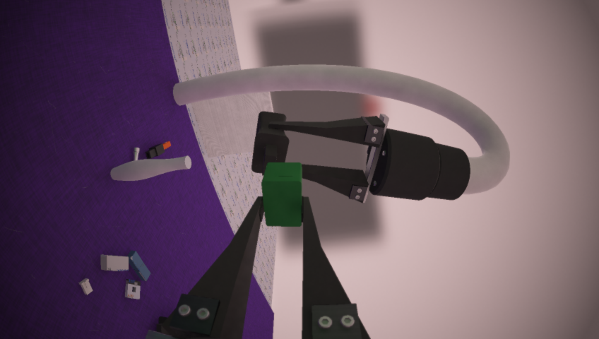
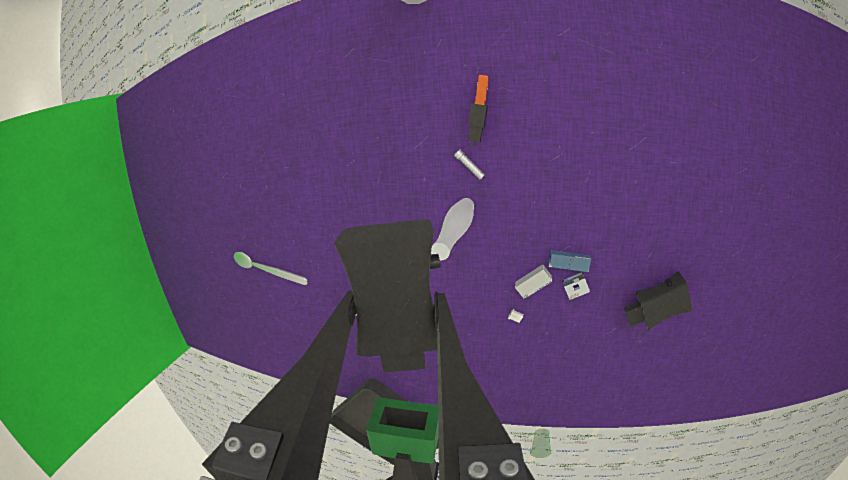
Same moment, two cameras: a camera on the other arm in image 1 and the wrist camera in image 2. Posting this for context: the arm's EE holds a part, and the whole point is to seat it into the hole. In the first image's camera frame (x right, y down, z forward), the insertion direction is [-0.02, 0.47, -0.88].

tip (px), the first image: [269, 166]
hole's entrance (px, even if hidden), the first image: [285, 184]
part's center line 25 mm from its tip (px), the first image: [269, 152]
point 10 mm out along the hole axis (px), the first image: [285, 178]
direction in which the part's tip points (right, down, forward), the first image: [0.10, 0.56, -0.82]
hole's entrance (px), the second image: [403, 418]
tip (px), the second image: [404, 365]
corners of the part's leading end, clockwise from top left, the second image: [385, 361], [423, 358], [424, 368], [384, 372]
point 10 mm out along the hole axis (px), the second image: [403, 408]
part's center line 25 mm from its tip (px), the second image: [398, 327]
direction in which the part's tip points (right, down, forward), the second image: [0.10, 0.95, 0.28]
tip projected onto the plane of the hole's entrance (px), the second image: [406, 397]
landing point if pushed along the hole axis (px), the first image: [264, 182]
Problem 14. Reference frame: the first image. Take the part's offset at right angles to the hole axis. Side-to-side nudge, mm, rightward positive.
15.9 mm
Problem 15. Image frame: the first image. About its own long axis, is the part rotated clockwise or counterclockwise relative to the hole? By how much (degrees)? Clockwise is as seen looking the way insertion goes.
12° counterclockwise
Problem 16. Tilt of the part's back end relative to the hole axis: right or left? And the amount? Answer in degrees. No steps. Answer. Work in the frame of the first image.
8° left
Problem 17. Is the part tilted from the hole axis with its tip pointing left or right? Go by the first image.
right
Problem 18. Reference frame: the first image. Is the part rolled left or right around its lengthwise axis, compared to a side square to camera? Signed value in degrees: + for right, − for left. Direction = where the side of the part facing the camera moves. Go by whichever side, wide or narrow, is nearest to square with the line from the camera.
7
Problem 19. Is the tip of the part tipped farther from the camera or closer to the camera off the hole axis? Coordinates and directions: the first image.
farther
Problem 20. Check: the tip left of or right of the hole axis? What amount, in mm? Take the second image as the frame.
2.5 mm right
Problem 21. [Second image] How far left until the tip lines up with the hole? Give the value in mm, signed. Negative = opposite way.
2.5
